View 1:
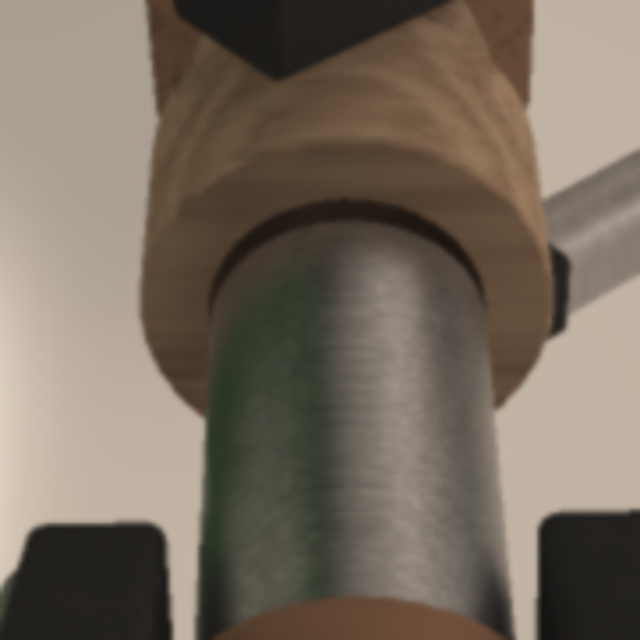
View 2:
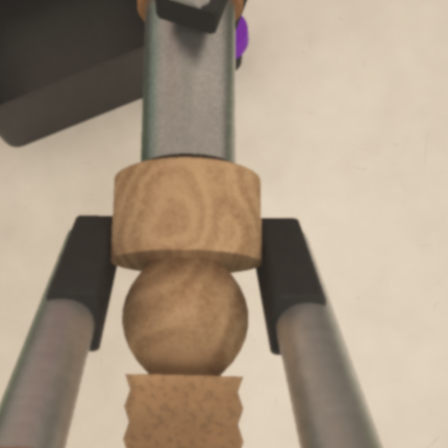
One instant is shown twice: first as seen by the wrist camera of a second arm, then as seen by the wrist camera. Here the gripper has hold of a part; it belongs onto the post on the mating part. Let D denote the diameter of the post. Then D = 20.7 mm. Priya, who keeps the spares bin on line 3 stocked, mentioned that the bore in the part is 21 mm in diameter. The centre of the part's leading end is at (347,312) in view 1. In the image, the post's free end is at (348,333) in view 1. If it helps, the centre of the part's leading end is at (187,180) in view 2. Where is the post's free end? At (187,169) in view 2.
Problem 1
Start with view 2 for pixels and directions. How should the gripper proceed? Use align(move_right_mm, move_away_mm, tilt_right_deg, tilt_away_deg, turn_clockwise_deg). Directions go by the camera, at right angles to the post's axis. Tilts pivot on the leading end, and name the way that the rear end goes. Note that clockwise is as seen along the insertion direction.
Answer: align(0.1, -0.1, 0, 0, 0)
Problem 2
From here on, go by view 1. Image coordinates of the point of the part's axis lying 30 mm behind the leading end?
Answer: (342,92)
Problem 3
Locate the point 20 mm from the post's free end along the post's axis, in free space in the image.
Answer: (344,177)
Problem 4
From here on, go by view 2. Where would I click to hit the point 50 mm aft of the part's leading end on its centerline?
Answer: (183,424)
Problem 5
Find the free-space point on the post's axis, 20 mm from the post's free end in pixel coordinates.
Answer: (186,260)
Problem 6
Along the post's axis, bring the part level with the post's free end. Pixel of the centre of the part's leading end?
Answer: (187,169)
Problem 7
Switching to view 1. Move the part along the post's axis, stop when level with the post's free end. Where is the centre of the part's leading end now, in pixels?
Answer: (347,334)
